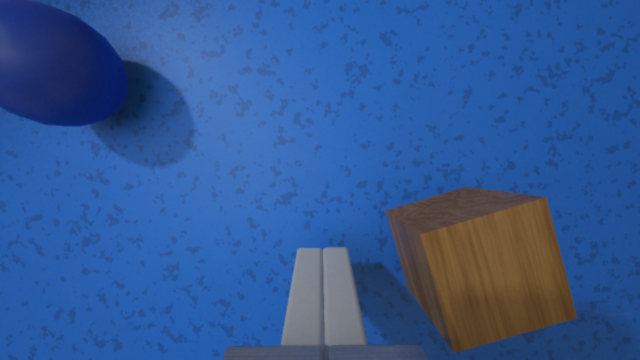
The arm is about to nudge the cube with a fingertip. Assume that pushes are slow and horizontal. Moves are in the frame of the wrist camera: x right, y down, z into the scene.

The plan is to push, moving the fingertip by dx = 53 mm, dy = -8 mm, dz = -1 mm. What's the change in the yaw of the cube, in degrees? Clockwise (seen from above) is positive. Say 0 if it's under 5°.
17

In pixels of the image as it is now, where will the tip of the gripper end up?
[450, 243]

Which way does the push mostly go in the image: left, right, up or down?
right

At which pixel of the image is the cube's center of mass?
[461, 253]

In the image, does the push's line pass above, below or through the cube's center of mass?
Above it

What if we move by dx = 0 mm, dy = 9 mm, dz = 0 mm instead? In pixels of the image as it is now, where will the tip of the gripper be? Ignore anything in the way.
[322, 284]

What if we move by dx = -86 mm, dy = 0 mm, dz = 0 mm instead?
[117, 262]

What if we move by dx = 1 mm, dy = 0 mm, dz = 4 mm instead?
[324, 259]
